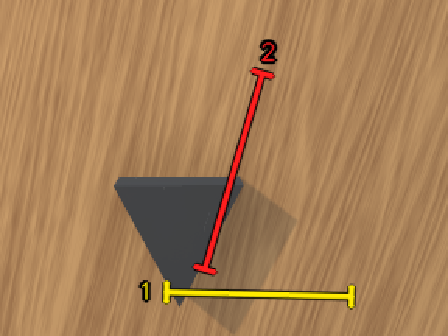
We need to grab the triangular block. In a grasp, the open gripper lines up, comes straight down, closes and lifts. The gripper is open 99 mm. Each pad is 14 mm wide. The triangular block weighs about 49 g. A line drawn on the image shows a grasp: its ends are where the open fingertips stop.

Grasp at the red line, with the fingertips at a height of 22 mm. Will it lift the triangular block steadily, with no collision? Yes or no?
No
